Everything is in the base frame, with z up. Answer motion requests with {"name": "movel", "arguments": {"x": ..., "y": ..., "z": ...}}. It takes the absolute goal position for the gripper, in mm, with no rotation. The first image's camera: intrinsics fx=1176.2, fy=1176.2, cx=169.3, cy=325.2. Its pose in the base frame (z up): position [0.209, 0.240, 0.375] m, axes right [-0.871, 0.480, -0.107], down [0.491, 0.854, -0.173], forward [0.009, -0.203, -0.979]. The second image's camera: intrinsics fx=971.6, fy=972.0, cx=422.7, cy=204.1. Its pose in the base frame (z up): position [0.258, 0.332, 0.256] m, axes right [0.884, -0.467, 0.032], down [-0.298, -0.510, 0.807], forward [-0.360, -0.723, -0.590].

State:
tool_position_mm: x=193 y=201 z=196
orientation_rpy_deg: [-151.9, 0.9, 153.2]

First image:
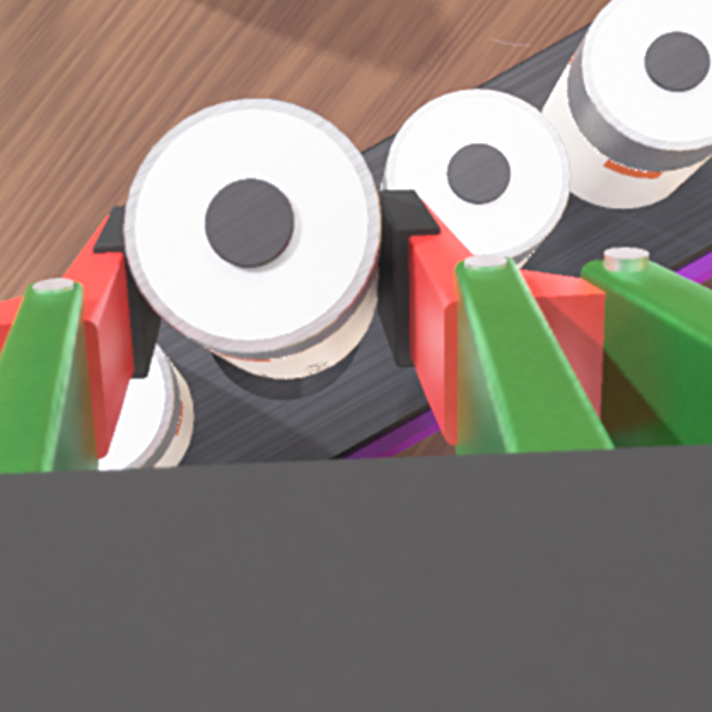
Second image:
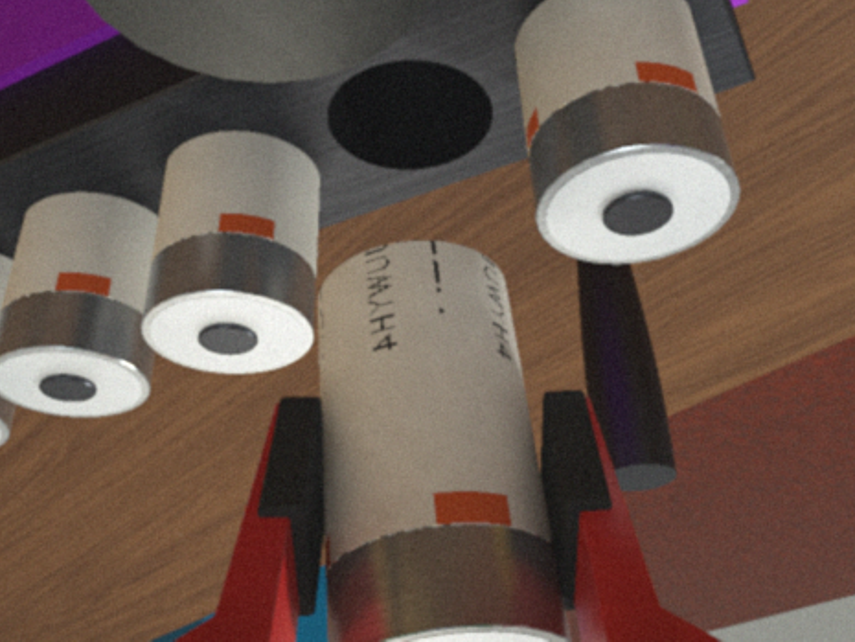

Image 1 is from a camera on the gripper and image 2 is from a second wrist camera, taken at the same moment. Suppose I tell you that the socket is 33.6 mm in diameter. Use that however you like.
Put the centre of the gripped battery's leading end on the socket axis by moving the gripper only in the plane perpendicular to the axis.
{"name": "movel", "arguments": {"x": 193, "y": 200, "z": 196}}
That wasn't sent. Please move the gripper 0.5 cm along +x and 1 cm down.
{"name": "movel", "arguments": {"x": 198, "y": 201, "z": 186}}
